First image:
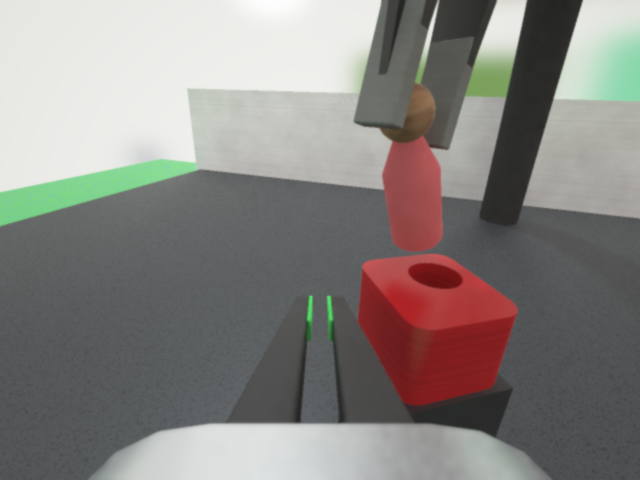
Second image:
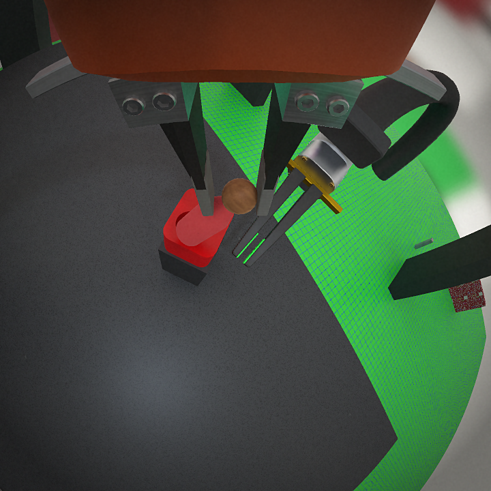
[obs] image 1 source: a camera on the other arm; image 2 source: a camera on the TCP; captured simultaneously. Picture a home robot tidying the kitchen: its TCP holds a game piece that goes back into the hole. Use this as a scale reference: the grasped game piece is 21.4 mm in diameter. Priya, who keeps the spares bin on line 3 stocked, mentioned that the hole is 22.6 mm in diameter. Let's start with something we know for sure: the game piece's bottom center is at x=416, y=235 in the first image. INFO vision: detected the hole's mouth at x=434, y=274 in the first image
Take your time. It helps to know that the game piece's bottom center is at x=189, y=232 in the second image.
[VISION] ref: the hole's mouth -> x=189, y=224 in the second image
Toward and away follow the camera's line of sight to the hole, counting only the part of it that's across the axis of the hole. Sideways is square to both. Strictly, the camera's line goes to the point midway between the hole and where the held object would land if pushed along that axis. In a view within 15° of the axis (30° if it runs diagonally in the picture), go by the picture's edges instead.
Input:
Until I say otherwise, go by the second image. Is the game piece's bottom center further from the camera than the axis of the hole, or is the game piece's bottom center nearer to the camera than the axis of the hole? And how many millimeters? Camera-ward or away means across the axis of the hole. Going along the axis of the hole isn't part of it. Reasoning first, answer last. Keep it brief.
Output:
The second image: bottom at x=189, y=232, hole at x=189, y=224
The first image: bottom at x=416, y=235, hole at x=434, y=274
Let g be the gap along the axis, d the offset away from the second image's camera, and s the offset to the right in the second image
s ≈ 0.7 mm
In the second image it looks -5.5 mm out along the axis: 0.41 g + 0.91 d = -5.5
In the first image it looks 15.4 mm out along the axis: 0.89 g - 0.26 d - 0.37 s = 15.4
Solving: g = 14.0 mm, d = -12.3 mm
So: 12.3 mm nearer
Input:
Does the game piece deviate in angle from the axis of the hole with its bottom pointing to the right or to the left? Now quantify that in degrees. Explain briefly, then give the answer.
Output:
Bottom at x=189, y=232
50 mm back along its center line: x=233, y=200
If it were straight, that would be at x=197, y=195
The difference has a component of 37.5 px to the right
At about 1.91 px/mm, that's 37.5 / 1.91 = 19.6 mm
Its back end leans asin(19.6 / 50) = 23° that way, so its bottom points to the left
So: 23° left
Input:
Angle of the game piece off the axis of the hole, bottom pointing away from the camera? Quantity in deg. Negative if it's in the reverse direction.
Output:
-6
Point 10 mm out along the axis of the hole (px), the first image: x=438, y=253
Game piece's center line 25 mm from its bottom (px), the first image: x=412, y=188
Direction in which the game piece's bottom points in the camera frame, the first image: [0.26, 0.73, 0.63]
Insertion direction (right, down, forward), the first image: [-0.03, 0.92, 0.40]
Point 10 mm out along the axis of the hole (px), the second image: x=190, y=218
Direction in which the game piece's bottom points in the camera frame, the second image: [-0.66, 0.30, 0.69]
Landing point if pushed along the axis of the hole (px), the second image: x=187, y=238
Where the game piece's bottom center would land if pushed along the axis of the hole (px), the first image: x=412, y=263
